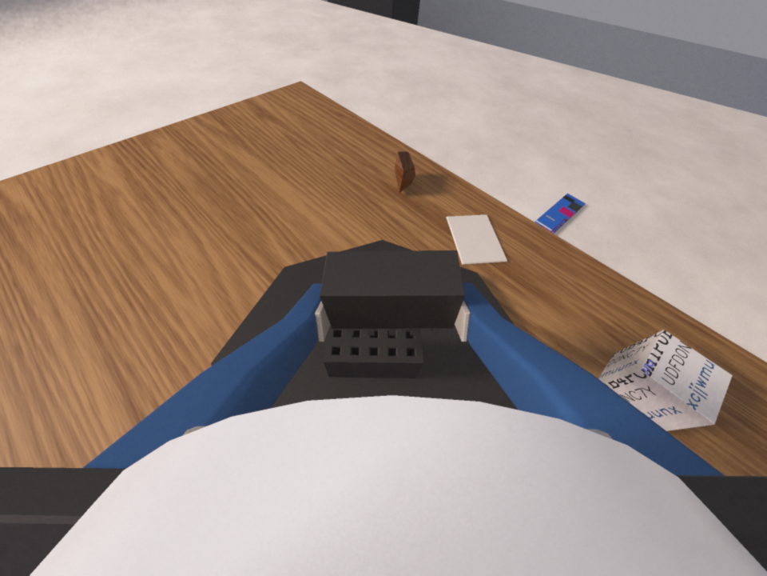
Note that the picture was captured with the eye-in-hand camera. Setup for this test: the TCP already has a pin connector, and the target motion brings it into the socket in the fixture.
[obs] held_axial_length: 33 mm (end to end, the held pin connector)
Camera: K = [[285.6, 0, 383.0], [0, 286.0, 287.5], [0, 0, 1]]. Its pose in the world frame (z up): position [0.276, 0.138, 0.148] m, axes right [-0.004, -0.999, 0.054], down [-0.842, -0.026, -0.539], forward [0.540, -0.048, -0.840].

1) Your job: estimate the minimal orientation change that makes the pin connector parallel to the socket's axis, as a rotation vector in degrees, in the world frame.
[5, -3, 0]
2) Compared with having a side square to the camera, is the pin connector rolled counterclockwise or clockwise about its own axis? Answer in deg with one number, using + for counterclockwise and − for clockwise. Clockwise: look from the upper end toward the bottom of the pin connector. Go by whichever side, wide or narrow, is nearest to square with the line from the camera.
0.0
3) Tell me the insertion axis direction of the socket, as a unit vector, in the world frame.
[0.00, 0.00, -1.00]
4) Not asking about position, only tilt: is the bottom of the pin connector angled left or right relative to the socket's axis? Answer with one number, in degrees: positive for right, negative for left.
5.0
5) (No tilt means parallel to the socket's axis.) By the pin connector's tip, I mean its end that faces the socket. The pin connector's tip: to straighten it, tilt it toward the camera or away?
Away, by 2.0°.
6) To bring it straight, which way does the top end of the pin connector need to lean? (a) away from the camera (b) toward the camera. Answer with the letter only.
b
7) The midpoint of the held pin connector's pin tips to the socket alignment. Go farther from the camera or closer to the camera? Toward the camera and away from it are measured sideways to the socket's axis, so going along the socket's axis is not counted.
closer
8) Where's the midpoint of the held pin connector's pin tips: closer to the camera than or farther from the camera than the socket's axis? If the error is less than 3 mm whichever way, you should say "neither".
neither
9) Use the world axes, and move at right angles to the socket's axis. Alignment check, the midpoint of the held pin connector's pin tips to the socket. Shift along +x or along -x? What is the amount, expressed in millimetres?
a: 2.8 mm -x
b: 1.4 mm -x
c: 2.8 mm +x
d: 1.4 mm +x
b
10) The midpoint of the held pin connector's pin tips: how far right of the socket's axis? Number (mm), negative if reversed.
6.4
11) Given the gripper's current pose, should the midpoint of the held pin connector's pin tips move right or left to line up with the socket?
left
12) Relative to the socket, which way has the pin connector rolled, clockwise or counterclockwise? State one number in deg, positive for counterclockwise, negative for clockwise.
-0.9
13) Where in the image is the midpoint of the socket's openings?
[374, 342]
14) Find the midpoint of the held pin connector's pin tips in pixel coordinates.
[392, 323]
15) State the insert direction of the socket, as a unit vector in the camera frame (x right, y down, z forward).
[-0.05, 0.54, 0.84]
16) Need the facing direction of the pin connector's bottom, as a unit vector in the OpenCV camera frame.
[0.03, 0.58, 0.82]
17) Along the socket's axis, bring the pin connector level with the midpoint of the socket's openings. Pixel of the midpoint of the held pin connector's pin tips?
[389, 339]
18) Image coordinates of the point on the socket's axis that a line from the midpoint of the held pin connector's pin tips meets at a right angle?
[375, 326]
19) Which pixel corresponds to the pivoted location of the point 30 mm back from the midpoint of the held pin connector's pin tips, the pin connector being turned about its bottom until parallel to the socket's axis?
[399, 280]
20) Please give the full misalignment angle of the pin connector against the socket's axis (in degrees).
5.4°
